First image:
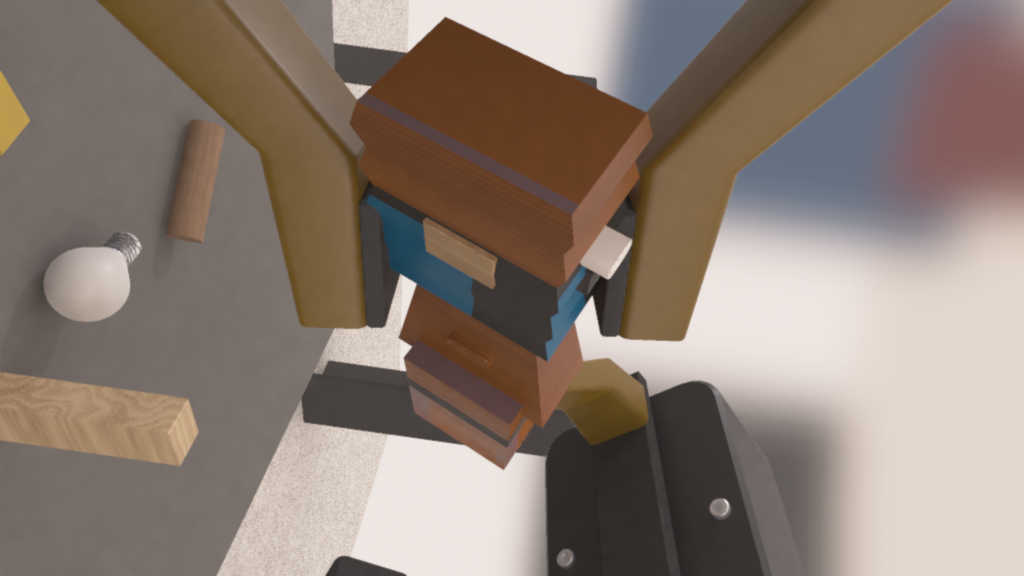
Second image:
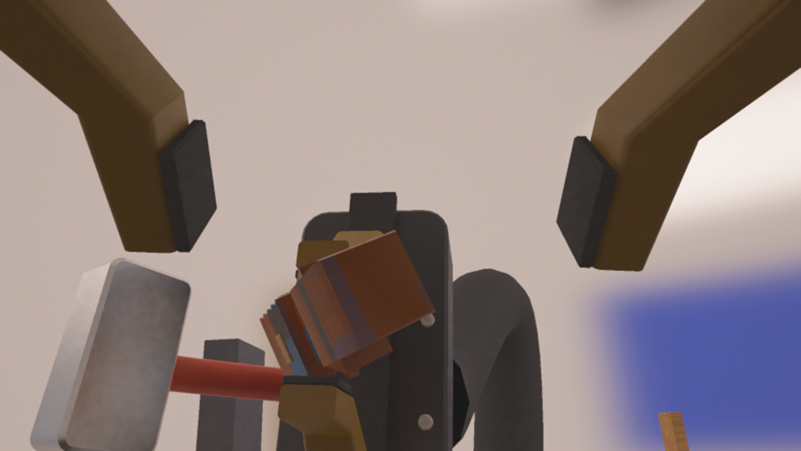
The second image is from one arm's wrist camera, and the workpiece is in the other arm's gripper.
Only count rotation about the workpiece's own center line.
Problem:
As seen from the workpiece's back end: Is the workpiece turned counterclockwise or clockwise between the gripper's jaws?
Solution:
clockwise
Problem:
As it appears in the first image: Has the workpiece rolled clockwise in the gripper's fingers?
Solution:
yes
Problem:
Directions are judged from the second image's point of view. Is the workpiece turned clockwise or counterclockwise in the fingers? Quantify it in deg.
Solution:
31 degrees counterclockwise
